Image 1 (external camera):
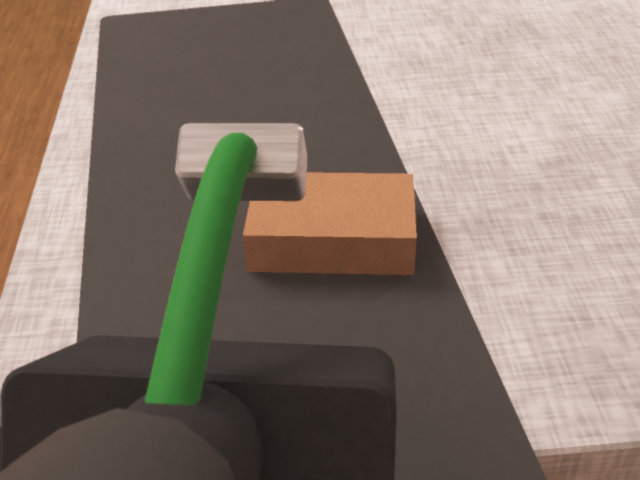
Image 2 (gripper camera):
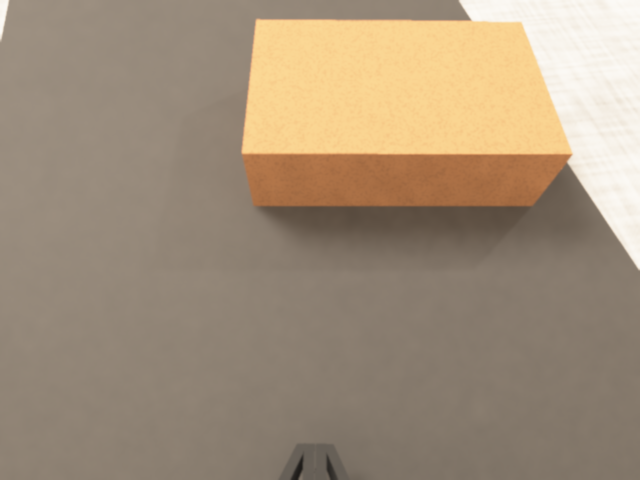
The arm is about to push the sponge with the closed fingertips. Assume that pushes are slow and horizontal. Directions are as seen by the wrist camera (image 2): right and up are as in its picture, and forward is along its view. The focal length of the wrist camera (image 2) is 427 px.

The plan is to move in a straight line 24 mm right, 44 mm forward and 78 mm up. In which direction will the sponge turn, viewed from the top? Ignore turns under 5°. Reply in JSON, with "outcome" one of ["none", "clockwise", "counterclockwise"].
{"outcome": "none"}
